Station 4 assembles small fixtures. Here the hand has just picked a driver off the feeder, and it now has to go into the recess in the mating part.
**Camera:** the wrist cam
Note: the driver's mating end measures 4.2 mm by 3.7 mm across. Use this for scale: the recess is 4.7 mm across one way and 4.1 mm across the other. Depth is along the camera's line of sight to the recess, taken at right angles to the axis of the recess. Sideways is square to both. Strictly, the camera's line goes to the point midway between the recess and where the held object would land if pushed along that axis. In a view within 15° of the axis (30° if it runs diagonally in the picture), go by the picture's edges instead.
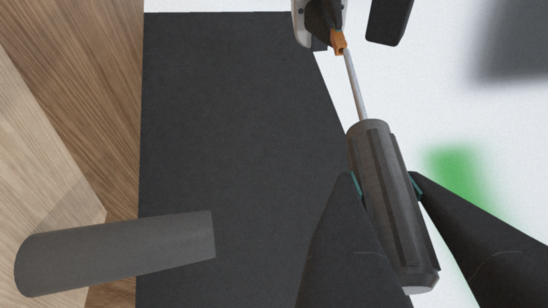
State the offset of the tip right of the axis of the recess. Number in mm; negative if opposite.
+2.5

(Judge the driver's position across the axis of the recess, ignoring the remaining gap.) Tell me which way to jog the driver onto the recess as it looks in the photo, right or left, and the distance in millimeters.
Left, 2.5 millimeters

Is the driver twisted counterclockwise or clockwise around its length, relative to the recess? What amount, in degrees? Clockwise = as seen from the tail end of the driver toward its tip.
Unclear from this view: somewhere between 16° clockwise and 27° counterclockwise. A closer look or another angle would help.

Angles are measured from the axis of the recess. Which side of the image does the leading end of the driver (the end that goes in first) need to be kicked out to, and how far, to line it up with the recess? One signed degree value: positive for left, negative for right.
3°

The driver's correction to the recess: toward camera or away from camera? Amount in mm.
Away from camera, 2.6 mm.

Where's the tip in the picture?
(345, 50)

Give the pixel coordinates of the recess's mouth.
(341, 50)

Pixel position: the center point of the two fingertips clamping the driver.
(377, 174)

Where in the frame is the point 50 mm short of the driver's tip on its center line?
(359, 104)

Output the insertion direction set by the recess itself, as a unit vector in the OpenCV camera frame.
[-0.03, -0.79, 0.61]

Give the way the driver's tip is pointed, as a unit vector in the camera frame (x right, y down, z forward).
[0.02, -0.79, 0.61]

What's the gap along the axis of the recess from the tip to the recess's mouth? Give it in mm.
5.7 mm

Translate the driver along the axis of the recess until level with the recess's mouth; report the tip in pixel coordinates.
(344, 45)
